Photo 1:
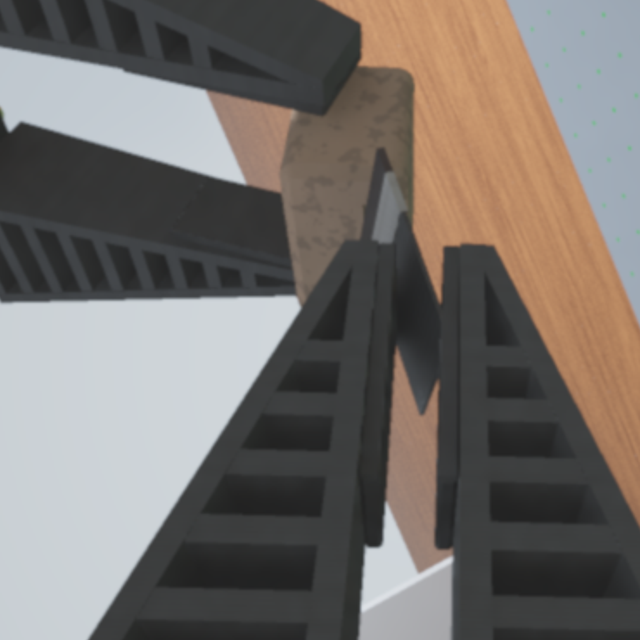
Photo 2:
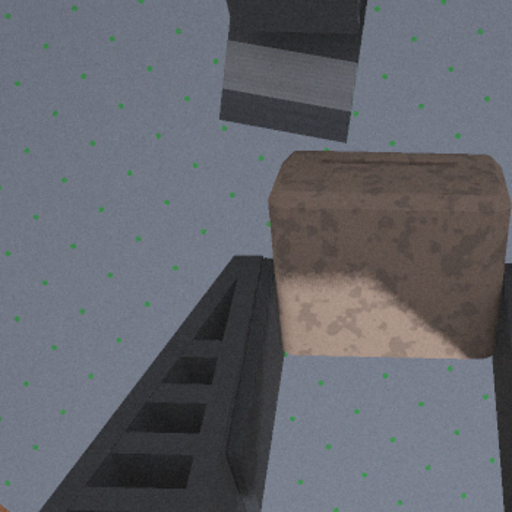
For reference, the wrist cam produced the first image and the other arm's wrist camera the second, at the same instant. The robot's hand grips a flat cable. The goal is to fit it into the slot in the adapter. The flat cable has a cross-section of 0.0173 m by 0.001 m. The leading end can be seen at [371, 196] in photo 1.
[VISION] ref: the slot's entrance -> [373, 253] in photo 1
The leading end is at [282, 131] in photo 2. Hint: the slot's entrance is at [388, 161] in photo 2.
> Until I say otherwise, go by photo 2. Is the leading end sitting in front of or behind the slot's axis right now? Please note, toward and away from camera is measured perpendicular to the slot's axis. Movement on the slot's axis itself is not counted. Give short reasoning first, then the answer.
Photo 2: leading end at [282, 131], slot at [388, 161]
Photo 1: leading end at [371, 196], slot at [373, 253]
Let g be the gap along the axis, d the offset away from photo 2's camera, and s the offset to the right in photo 2
s ≈ -14.0 mm
In photo 2 it looks 3.7 mm out along the axis: 0.93 g + 0.36 d + 0.03 s = 3.7
In photo 1 it looks -1.0 mm across the axis (right is positive): 0.98 d + 0.19 s = -1.0
Solving: g = 3.8 mm, d = 1.7 mm
Answer: Behind

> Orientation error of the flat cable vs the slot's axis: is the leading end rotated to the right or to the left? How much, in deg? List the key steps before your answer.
Leading end at [282, 131]
10 mm back along its center line: [292, 51]
If it were straight, that would be at [276, 52]
The difference has a component of 14.4 px to the right
At about 7.94 px/mm, that's 14.4 / 7.94 = 1.8 mm
Its back end leans asin(1.8 / 10) = 10° that way, so its leading end points to the left
Answer: 10° left

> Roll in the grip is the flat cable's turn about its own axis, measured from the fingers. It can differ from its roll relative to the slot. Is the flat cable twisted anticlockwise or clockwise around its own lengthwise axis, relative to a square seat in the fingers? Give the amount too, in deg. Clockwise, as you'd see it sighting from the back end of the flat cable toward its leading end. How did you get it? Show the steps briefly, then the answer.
Across its leading end, its midline runs from [220, 119] to [345, 143]
Square in the fingers, that would run from [217, 119] to [347, 142]
So it's rolled about 10° clockwise
Answer: 10° clockwise

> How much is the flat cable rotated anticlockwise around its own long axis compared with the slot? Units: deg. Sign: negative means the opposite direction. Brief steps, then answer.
Across its leading end, its midline runs from [220, 119] to [345, 143]
Matched to the slot, that would run from [217, 119] to [347, 142]
So it's rolled about 9° clockwise
Answer: -9

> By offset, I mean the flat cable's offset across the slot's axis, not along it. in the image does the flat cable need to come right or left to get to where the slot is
right

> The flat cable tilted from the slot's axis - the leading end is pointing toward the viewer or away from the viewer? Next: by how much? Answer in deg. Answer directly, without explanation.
18° toward

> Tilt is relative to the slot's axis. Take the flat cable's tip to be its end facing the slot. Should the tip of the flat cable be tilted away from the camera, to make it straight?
Yes

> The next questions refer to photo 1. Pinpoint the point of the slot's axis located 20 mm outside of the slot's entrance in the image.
[363, 364]

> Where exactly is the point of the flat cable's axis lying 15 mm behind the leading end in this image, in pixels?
[404, 290]

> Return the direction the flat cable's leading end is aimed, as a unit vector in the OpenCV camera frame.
[-0.31, -0.84, 0.45]

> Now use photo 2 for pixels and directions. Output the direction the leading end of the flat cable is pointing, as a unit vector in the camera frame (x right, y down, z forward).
[-0.17, 0.95, 0.27]

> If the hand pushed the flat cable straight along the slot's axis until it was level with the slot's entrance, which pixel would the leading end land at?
[284, 157]

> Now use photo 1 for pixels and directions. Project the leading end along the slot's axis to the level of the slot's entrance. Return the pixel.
[373, 177]

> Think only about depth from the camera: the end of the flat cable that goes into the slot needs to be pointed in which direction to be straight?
Away from the camera

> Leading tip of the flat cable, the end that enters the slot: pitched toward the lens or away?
Toward the lens

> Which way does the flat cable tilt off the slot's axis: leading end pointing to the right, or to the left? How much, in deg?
20° left

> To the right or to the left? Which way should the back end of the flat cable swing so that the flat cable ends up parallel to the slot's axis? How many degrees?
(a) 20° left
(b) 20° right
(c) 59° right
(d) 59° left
a
